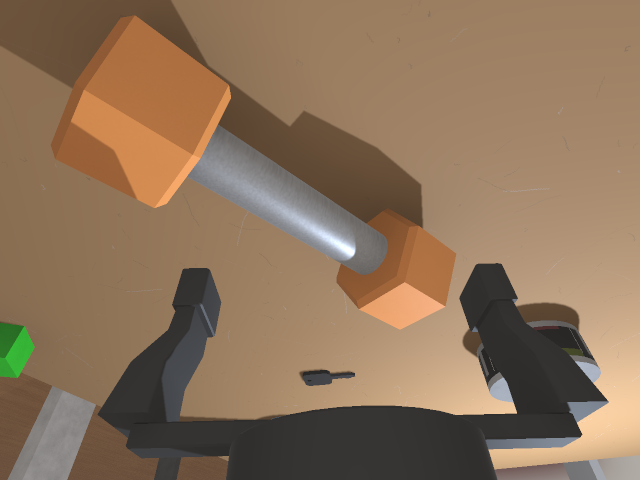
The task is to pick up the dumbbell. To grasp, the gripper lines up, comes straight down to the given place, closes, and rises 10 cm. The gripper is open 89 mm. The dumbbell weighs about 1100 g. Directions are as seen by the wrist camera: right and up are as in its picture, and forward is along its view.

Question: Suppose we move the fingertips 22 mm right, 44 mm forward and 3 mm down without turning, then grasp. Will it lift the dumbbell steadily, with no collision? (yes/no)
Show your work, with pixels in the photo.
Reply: Open fingertips: (288, 281) and (474, 277)
Their height above the table: 47 mm
Way in: clear.
The fingers overlap it by 4 mm from their tips.
They meet a corner or a slope.
That's too steep for friction to hold.
Answer: no

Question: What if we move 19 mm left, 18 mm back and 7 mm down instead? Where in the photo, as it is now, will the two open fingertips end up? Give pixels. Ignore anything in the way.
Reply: (135, 316) and (427, 310)

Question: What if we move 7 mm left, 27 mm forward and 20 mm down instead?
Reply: (219, 324) and (425, 320)

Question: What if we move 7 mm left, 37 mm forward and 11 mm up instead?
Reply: (225, 252) and (419, 249)

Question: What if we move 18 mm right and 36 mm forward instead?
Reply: (279, 276) and (474, 272)

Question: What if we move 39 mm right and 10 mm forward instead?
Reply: (325, 282) and (556, 278)

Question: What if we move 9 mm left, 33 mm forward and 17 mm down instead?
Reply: (217, 315) and (415, 312)

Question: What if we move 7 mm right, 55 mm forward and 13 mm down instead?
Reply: (261, 298) and (436, 295)

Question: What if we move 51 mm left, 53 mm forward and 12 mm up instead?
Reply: (143, 247) and (321, 245)
